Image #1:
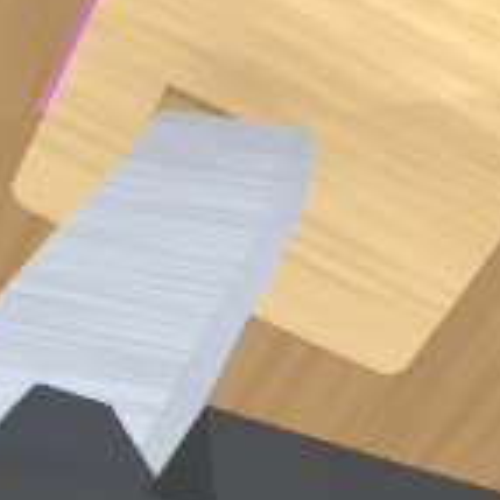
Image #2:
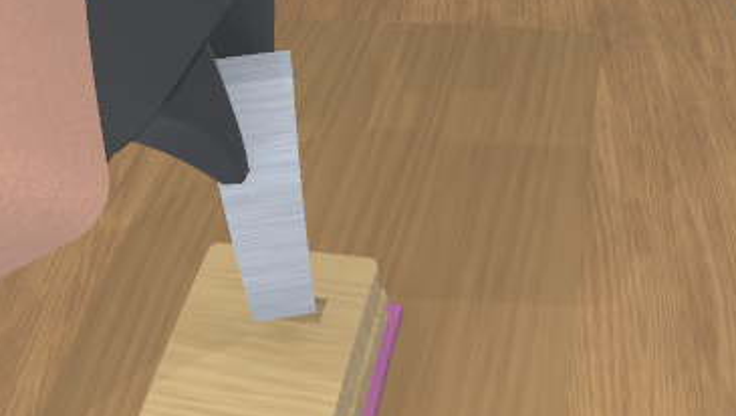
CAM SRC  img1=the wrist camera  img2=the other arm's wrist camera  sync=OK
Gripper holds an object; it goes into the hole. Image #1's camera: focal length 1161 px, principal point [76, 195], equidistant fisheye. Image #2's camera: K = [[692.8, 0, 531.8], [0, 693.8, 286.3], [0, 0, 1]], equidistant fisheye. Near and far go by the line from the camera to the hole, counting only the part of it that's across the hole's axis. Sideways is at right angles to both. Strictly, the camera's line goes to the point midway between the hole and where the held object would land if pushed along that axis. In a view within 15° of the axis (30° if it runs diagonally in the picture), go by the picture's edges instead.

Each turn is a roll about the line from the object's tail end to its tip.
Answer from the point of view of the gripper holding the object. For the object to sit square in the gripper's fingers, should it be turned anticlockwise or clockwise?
clockwise

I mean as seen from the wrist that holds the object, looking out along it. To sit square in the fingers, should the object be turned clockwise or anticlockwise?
clockwise

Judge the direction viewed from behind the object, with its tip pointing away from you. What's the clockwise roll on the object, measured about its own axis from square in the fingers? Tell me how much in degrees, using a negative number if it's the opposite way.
-24
